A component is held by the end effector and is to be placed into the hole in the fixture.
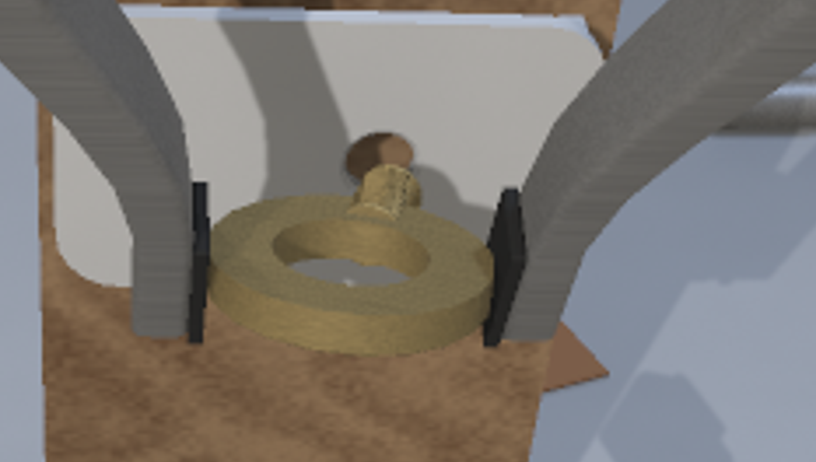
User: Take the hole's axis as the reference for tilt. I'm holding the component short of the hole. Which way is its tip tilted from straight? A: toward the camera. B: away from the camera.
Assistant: B
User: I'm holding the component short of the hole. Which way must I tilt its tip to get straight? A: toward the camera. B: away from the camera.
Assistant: A
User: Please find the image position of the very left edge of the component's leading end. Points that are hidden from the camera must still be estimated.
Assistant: (360, 198)
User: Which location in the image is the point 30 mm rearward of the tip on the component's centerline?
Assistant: (335, 294)
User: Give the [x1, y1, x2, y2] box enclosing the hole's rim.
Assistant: [345, 136, 416, 195]
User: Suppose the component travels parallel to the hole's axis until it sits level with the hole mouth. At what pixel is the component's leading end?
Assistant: (382, 150)
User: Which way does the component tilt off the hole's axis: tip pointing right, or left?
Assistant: Right
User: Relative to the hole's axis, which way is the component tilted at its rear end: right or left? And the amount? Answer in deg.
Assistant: Left, 15 deg
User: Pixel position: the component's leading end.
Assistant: (391, 195)
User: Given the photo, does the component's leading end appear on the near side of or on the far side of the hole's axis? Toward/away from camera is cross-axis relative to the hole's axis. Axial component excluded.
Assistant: Near side
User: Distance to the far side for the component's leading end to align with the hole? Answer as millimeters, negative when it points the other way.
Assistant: 2.3
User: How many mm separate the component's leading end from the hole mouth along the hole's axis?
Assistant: 9.9 mm
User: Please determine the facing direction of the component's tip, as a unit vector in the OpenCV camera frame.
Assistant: [0.26, -0.47, 0.84]
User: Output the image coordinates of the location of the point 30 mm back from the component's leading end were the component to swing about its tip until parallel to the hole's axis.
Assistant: (421, 351)
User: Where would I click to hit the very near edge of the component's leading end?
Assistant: (388, 164)
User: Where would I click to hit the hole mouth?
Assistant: (380, 166)
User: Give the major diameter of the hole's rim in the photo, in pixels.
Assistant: 71 px
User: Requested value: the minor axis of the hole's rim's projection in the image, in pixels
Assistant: 59 px
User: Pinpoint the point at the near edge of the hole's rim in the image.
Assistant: (375, 136)
